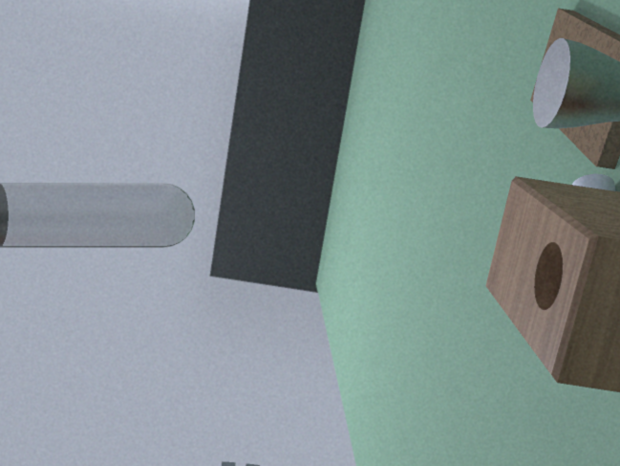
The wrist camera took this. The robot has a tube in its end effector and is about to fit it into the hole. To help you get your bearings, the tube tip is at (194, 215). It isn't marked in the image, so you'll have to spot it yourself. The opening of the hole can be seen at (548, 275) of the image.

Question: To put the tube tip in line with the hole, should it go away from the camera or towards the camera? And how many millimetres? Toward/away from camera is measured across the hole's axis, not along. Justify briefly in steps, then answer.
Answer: Tip at (194, 215), hole at (548, 275)
Gap along the axis ≈ 63.5 mm
Pushed straight in, it lands at (565, 271)
Its miss has a component of 17.1 px towards the camera
Scale that way ≈ 2.32 px/mm
Offset = 17.1 / 2.32 = 7.4 mm
Answer: Away, 7.4 mm

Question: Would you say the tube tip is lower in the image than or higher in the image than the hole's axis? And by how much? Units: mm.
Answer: Higher, 1.2 mm

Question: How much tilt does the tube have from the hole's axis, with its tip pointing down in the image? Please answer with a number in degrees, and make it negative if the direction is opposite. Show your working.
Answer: Tip at (194, 215)
30 mm back along its center line: (17, 215)
If it were straight, that would be at (20, 188)
The difference has a component of 26.6 px down in the image
At about 5.89 px/mm, that's 26.6 / 5.89 = 4.5 mm
Its tail end leans asin(4.5 / 30) = 9° that way, so its tip points up in the image
Answer: -9
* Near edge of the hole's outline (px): (561, 278)
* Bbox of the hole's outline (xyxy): [534, 242, 562, 310]
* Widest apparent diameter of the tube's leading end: 13 px
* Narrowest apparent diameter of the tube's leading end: 1 px
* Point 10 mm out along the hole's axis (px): (492, 267)
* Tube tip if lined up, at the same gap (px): (196, 222)
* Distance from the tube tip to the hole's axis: 7.5 mm
